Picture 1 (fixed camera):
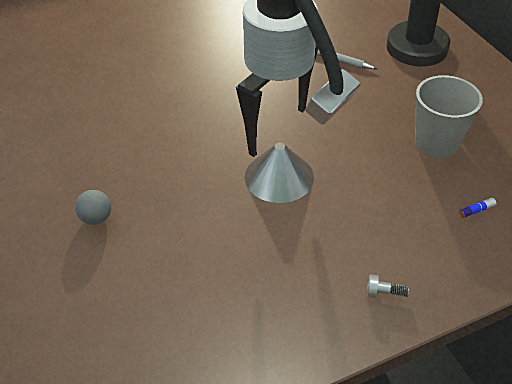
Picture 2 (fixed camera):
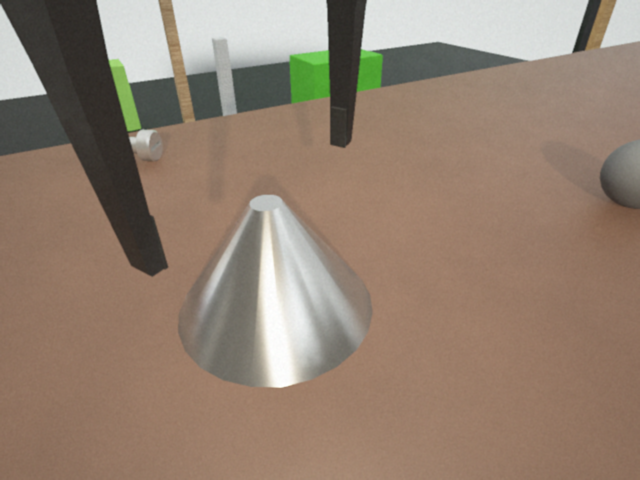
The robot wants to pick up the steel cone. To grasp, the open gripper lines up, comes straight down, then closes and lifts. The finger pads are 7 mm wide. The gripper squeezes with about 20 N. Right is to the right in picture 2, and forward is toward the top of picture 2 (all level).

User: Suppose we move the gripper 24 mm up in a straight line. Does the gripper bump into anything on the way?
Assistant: No.
